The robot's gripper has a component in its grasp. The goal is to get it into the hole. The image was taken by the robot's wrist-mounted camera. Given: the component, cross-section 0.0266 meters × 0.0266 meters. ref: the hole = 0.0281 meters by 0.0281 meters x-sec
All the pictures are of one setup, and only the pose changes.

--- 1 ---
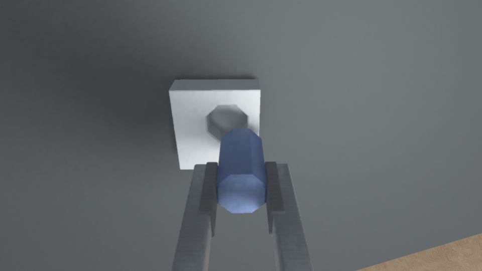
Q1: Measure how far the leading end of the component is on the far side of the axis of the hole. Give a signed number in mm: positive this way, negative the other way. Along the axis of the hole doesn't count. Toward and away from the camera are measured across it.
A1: 9.1
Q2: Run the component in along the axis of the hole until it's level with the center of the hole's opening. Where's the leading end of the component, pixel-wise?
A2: [241, 136]
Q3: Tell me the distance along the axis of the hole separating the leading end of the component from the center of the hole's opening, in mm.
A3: 11.3 mm

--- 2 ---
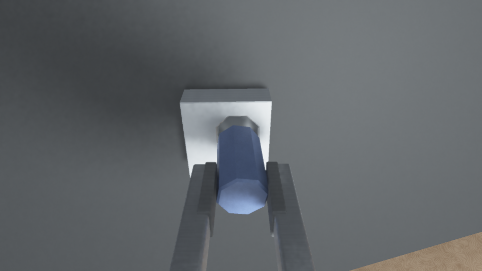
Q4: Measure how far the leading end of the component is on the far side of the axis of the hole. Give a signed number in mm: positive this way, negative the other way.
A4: 0.0
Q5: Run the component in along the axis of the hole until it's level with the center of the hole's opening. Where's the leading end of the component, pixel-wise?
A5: [237, 134]
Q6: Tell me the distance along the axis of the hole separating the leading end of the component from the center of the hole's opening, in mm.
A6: 8.3 mm

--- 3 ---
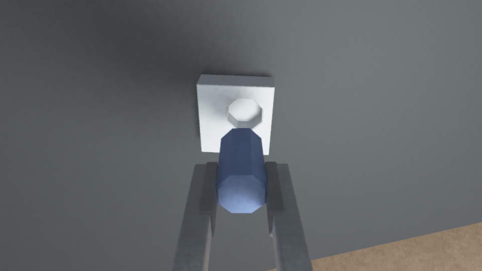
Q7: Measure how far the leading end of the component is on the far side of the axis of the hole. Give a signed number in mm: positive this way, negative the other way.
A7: -2.0
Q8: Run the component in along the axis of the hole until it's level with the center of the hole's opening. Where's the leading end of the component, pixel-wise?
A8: [244, 113]
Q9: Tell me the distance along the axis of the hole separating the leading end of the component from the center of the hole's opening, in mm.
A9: 43.3 mm

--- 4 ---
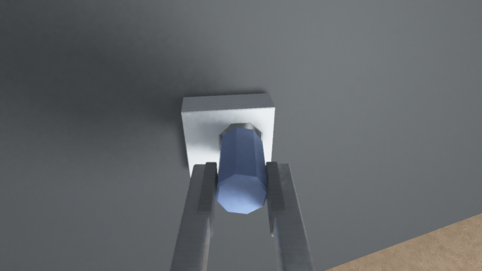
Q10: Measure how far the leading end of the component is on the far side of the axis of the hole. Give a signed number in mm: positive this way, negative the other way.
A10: -0.1
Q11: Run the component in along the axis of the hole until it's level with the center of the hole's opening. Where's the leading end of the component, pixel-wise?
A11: [240, 141]
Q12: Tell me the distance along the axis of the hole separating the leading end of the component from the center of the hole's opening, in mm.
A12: 3.4 mm

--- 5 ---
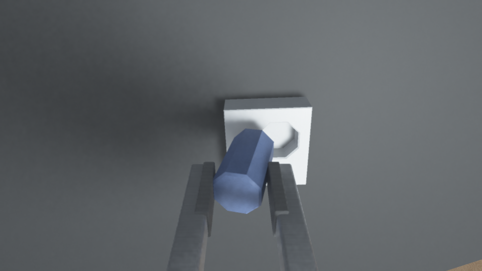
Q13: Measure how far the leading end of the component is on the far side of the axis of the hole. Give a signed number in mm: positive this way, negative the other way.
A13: -5.6
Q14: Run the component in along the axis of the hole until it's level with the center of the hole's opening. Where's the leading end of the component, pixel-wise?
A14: [253, 138]
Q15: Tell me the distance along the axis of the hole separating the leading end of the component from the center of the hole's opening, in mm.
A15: 10.9 mm

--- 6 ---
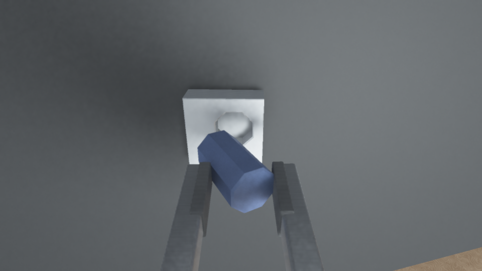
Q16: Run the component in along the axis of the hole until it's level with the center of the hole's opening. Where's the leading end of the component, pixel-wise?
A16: [221, 128]
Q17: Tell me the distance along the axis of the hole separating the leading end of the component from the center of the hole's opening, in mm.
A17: 30.5 mm
